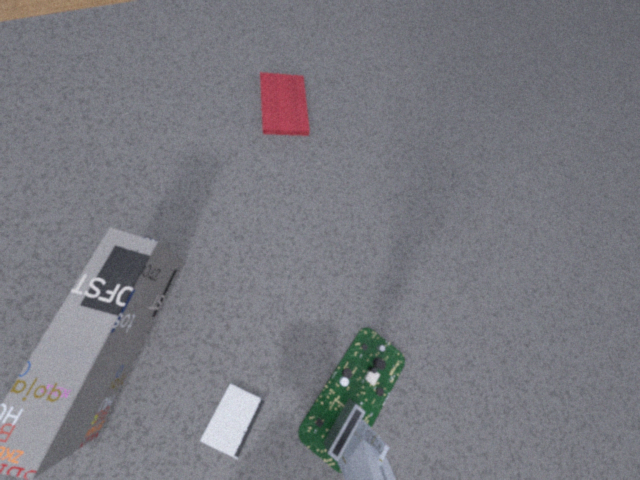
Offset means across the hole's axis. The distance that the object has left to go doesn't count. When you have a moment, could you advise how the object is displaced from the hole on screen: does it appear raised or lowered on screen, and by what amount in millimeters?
Lowered, 1 mm

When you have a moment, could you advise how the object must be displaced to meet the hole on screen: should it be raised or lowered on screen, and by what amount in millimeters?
Raised, 1 mm

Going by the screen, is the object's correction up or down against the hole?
The correction is up on the screen.
